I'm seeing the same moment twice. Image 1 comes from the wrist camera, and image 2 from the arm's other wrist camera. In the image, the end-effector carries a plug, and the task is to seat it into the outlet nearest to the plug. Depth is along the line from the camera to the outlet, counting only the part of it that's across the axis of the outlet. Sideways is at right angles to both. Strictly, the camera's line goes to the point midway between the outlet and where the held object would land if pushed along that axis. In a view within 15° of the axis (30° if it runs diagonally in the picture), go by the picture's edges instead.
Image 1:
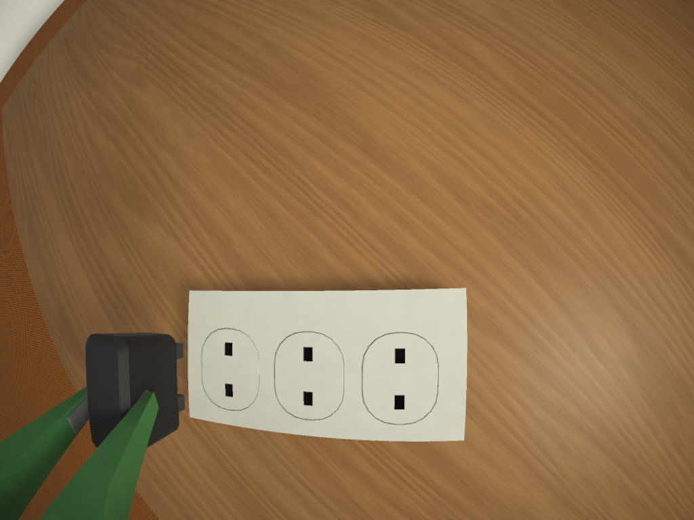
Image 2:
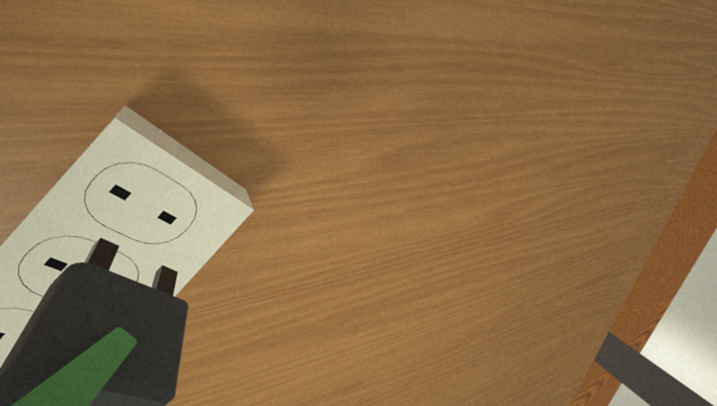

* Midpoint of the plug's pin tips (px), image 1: [180, 375]
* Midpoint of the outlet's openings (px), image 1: [228, 369]
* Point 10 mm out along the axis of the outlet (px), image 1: [218, 372]
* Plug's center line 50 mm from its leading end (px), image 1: [107, 397]
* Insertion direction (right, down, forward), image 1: [0.19, 0.17, 0.97]
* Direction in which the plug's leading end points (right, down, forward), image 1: [0.00, 0.17, 0.99]
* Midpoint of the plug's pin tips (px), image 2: [138, 258]
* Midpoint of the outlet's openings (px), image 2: [144, 205]
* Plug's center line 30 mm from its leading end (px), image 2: [114, 327]
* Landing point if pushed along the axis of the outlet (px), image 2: [148, 208]
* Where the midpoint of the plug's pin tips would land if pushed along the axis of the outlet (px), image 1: [229, 366]
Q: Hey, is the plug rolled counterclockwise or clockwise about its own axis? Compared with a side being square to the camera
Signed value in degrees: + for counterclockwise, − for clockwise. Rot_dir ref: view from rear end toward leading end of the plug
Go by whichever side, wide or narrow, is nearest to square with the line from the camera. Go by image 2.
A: -20
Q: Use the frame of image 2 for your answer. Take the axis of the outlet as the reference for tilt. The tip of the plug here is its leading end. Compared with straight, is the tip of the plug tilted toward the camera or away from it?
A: The tip is tilted 10° toward the camera.
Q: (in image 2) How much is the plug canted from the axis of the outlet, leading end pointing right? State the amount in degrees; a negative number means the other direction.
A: 5
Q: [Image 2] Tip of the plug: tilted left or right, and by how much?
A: Right by 5°
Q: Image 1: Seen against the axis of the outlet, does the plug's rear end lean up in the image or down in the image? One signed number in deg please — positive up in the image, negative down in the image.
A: -3
